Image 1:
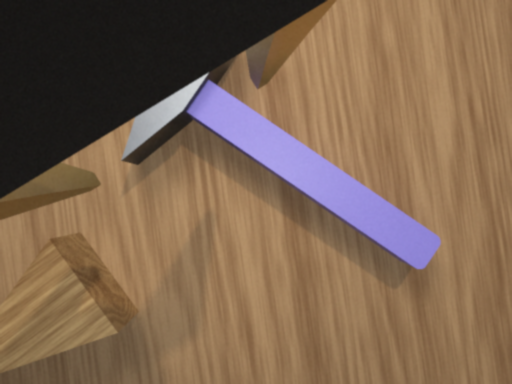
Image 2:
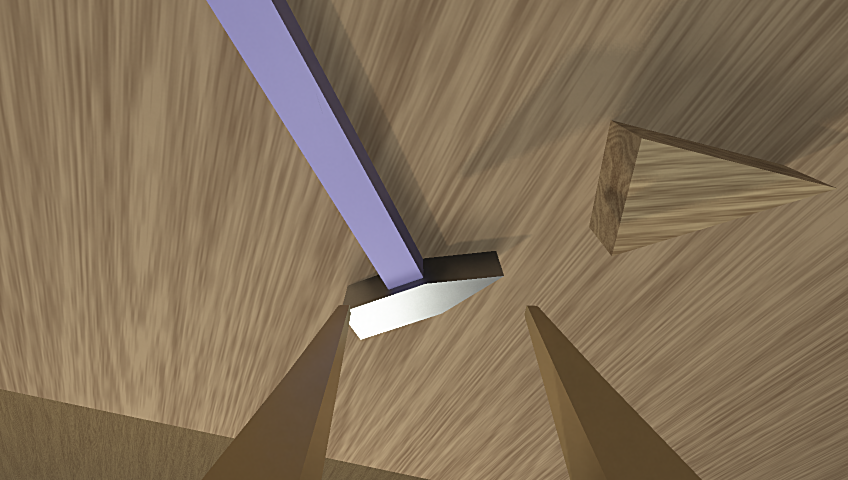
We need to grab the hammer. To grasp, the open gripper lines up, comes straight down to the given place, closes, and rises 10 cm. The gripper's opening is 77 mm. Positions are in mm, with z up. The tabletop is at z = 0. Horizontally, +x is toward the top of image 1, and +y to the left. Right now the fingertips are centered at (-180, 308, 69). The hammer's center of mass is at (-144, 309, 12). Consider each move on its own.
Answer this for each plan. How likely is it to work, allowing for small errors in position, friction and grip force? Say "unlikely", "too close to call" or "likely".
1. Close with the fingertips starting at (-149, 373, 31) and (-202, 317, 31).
unlikely
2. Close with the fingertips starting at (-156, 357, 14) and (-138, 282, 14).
too close to call
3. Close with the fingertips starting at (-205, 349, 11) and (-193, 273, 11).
unlikely
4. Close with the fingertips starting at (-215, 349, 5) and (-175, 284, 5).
unlikely
